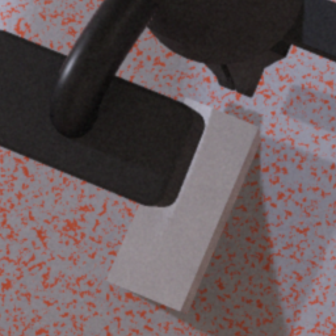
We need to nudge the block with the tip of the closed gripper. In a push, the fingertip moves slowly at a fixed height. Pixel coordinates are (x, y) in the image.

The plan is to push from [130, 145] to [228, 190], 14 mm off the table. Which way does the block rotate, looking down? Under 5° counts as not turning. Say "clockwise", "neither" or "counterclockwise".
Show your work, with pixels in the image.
In the image, it goes mostly right.
The center of mass is at [186, 207].
The push's line passes above the center of mass.
Pushing right, above the center of mass, turns it clockwise.
Answer: clockwise
